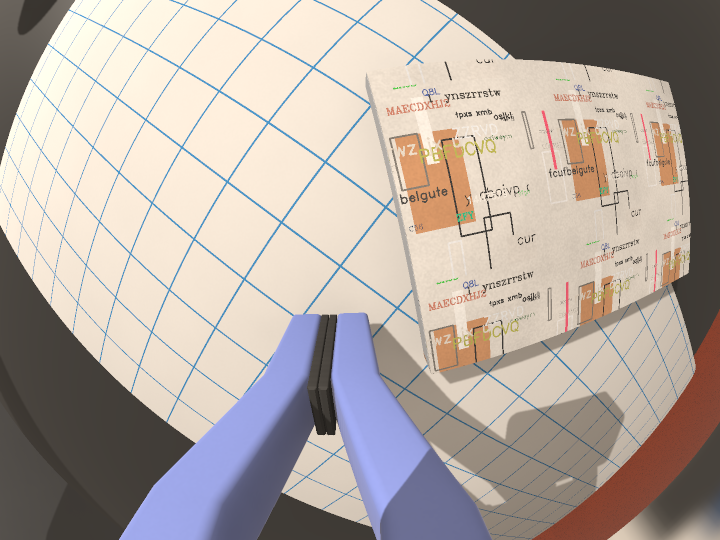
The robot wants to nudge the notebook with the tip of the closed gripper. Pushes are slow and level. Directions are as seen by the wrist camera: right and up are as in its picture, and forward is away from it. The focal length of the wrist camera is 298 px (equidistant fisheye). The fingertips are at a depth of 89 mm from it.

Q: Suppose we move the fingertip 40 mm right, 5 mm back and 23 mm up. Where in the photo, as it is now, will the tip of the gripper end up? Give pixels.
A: (467, 260)

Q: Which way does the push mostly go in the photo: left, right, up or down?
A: right

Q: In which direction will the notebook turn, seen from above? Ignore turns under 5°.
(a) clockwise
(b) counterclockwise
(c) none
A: c

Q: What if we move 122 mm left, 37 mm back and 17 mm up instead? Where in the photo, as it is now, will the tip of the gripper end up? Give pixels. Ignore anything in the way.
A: (3, 278)
